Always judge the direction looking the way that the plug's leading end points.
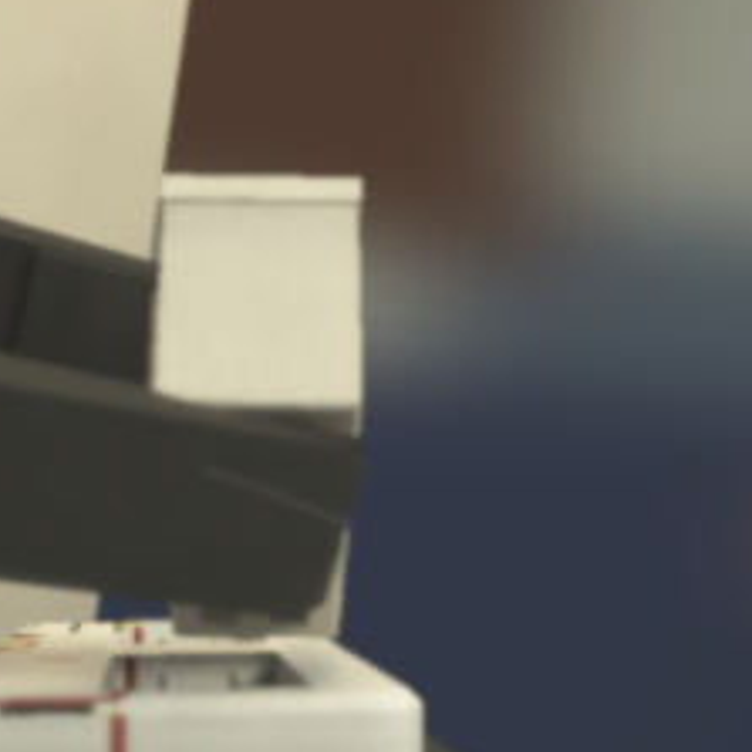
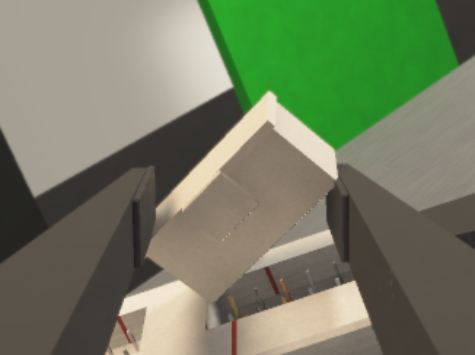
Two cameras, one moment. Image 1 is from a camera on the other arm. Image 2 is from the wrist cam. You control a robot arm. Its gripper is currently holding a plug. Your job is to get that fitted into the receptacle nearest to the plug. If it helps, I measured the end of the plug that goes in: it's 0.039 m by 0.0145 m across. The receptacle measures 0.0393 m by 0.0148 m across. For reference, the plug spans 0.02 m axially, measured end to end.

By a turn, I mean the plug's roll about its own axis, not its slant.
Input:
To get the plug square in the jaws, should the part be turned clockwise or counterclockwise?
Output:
Counterclockwise
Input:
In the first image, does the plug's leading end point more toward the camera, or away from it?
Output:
Toward
